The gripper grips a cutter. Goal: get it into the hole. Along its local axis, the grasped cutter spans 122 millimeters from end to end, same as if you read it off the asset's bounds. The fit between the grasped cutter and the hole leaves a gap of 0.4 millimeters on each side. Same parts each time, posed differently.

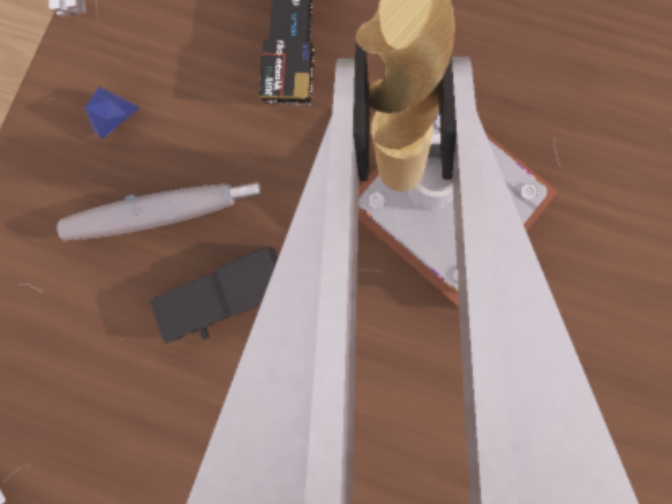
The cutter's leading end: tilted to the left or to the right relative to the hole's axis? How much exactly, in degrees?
1° left
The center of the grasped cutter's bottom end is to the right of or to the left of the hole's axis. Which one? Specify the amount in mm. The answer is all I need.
9.8 mm left
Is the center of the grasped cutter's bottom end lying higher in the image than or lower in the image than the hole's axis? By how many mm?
2.2 mm lower
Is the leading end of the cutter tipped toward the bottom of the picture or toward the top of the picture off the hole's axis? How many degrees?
2° down
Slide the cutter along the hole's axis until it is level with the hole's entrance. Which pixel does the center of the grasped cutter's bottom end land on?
x=401, y=173

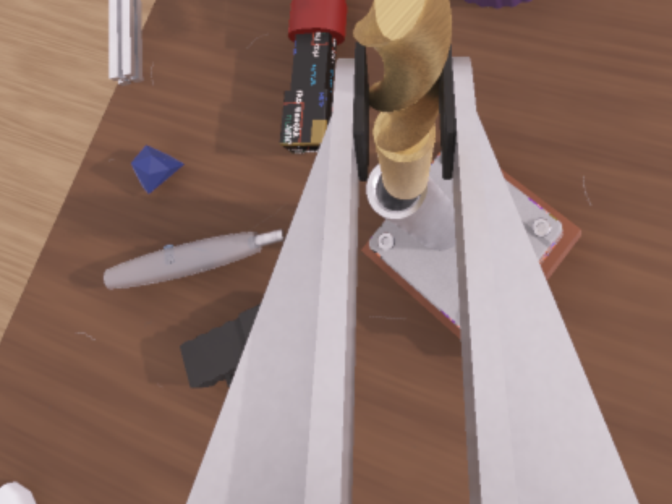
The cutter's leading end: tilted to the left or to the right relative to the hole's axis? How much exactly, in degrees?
13° left
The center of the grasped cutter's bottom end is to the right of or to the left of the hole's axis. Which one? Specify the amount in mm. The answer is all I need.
4.4 mm right
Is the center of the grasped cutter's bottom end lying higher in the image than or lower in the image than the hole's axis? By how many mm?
0.5 mm higher
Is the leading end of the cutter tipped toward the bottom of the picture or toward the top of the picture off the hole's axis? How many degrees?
4° up
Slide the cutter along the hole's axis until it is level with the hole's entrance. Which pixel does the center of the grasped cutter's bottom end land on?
x=412, y=184

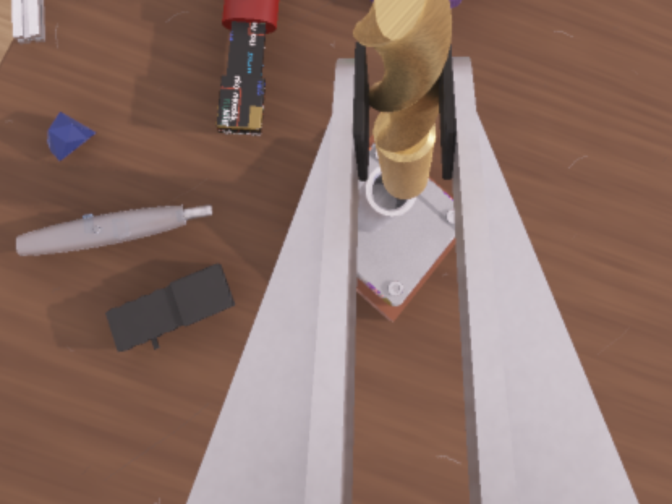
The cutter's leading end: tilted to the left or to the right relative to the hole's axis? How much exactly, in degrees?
9° right
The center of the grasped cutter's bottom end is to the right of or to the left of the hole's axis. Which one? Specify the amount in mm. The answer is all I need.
3.9 mm left
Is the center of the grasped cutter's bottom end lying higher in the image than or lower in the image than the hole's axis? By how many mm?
4.0 mm lower
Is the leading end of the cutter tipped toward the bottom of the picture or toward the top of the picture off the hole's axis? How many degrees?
0°
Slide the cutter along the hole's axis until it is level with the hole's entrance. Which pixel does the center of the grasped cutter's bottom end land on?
x=379, y=201

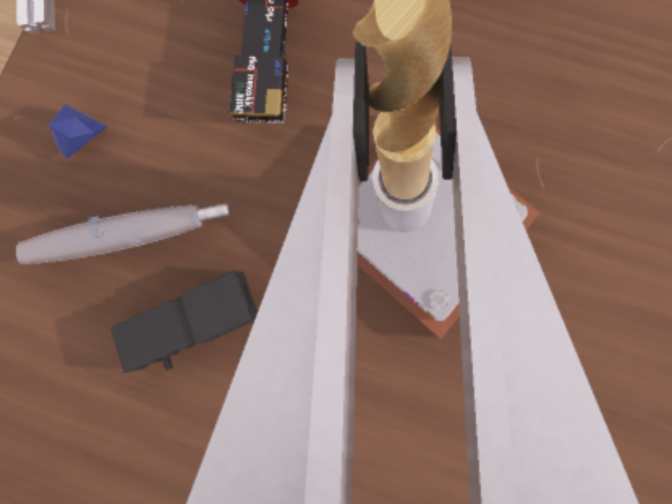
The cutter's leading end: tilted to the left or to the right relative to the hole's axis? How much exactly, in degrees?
0°
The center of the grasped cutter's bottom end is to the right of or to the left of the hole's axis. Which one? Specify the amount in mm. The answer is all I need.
0.0 mm
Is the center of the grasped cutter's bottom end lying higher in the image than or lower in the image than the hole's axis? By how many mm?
0.0 mm
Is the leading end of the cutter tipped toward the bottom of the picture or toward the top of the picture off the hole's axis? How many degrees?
0°
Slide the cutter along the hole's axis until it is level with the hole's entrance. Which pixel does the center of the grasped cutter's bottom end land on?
x=405, y=177
